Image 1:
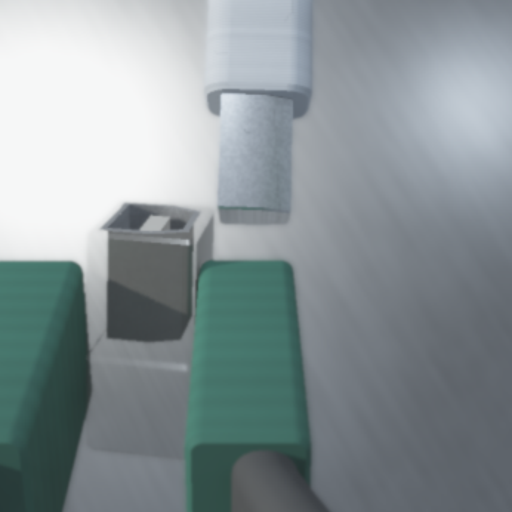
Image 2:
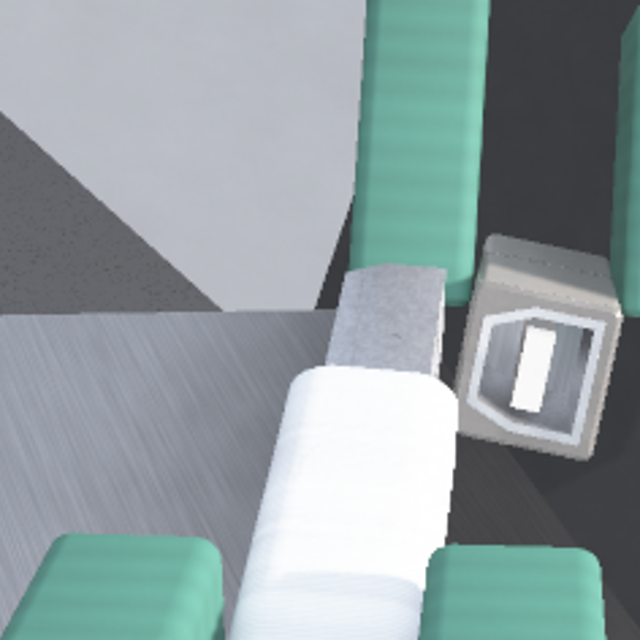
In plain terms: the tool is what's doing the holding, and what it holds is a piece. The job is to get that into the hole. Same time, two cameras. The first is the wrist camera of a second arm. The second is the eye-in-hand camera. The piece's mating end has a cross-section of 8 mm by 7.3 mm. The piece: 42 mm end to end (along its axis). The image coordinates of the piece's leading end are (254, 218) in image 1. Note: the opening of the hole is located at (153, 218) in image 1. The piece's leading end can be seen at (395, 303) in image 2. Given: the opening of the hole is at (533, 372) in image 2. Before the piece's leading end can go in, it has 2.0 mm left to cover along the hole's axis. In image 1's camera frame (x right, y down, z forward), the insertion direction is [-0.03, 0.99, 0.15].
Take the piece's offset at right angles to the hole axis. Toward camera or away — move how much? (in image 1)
5.4 mm away from the camera.
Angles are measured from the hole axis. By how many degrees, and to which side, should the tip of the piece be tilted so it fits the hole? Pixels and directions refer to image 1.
1.8° to the right
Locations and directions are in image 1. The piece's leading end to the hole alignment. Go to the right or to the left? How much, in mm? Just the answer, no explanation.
10.4 mm left
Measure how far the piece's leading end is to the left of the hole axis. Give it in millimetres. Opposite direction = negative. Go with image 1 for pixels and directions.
-10.4
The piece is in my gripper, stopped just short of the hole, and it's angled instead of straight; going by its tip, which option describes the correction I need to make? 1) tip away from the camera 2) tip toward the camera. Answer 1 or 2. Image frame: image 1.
1
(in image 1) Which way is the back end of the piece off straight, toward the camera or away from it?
Away from the camera, by 30.0°.
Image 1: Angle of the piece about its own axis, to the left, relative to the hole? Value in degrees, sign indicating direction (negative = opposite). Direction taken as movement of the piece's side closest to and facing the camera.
-6.8
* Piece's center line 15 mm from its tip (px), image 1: (258, 78)
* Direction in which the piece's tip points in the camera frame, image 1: [-0.03, 0.93, -0.37]
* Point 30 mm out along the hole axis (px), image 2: (529, 500)
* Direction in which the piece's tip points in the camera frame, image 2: [0.07, -0.60, 0.80]
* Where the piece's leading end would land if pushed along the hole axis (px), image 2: (397, 298)
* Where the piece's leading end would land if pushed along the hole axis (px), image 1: (253, 237)
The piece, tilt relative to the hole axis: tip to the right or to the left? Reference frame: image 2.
Right
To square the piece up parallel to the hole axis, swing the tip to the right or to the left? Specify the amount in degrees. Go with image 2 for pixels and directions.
2.3° left
